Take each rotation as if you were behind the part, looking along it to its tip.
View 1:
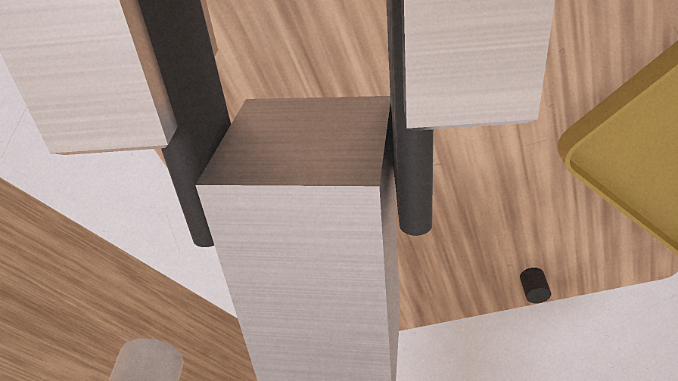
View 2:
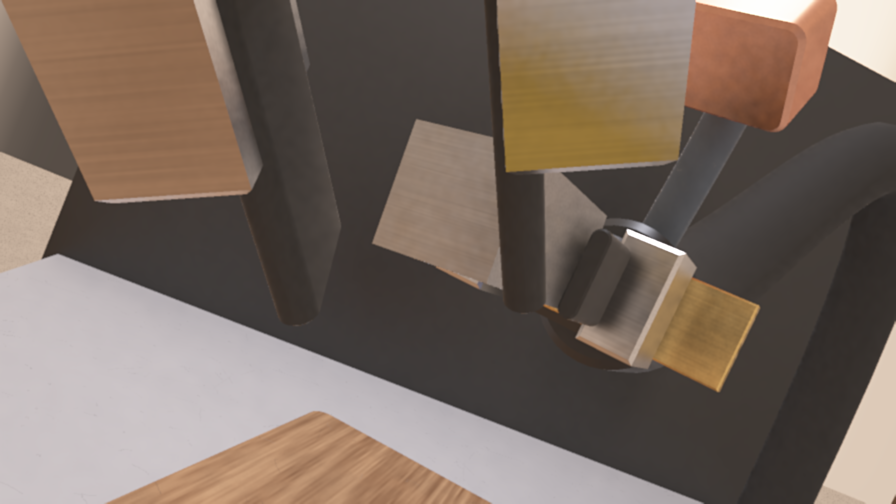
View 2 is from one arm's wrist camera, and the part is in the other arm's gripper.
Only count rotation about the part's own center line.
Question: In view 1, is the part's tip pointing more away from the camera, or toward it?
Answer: Away
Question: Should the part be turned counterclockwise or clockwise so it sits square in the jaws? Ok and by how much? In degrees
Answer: 7° counterclockwise
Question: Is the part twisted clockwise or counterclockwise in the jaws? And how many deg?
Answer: 7° clockwise
